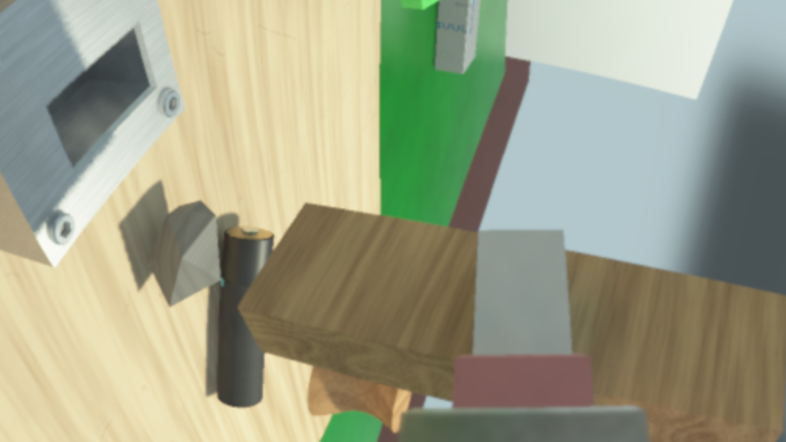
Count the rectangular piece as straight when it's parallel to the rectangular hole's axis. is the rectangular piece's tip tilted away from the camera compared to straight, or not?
yes
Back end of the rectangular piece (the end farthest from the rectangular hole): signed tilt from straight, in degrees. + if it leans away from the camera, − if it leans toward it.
-6.2°
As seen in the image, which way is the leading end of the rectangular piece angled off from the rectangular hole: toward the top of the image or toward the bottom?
bottom
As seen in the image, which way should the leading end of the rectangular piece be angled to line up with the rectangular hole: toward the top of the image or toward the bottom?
top
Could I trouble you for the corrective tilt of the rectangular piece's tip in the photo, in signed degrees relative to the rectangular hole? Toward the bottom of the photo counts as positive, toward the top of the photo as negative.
-2.0°
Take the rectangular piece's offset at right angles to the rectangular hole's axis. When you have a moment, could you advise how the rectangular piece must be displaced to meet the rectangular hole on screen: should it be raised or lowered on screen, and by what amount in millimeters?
Raised, 27 mm
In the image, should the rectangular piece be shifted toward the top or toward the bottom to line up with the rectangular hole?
Toward the top
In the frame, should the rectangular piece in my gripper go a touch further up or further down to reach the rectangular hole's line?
up
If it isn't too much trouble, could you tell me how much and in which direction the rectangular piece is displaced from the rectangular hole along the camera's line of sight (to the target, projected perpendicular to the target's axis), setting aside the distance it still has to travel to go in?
11 mm away from the camera
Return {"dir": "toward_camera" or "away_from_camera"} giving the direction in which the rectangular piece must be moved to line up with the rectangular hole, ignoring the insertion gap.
{"dir": "toward_camera"}
